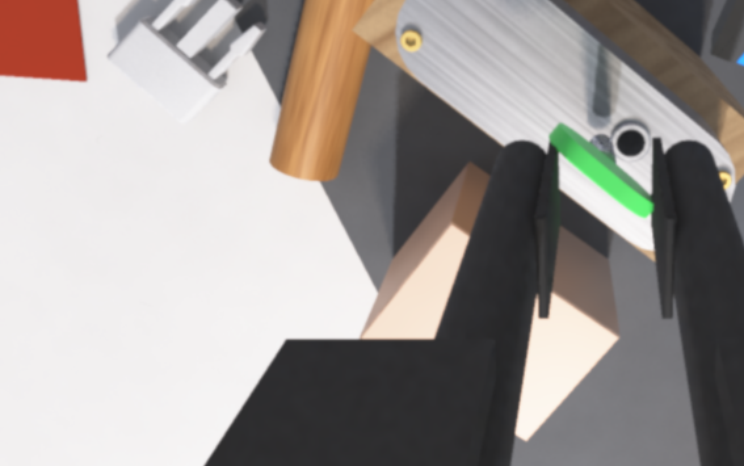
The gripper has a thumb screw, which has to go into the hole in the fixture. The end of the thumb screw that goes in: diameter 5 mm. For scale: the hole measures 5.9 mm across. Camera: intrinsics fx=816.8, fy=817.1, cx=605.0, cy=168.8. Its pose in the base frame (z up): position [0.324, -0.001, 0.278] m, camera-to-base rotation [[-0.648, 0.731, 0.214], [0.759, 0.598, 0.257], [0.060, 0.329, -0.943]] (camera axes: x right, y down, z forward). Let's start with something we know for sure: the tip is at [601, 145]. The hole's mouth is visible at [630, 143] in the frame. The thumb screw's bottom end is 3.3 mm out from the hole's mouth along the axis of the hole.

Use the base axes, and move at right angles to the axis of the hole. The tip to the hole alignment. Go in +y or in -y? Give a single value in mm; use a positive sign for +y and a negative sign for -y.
5.1
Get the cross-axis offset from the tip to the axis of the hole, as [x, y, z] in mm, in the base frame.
[-3.6, 5.1, 0.0]
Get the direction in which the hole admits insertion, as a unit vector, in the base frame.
[0.00, 0.00, -1.00]
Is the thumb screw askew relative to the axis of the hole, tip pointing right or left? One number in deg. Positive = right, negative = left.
0
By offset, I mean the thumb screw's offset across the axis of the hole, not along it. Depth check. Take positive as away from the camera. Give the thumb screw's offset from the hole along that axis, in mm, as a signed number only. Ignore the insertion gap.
-2.0
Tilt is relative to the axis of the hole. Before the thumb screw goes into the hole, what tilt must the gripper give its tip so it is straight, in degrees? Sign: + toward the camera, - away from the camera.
+10°
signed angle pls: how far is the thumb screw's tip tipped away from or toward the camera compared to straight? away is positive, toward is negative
+10°
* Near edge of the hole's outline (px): [627, 129]
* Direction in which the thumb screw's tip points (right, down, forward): [-0.02, -0.16, 0.99]
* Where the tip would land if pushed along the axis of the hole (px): [600, 140]
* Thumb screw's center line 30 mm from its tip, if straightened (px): [611, 201]
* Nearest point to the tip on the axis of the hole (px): [632, 148]
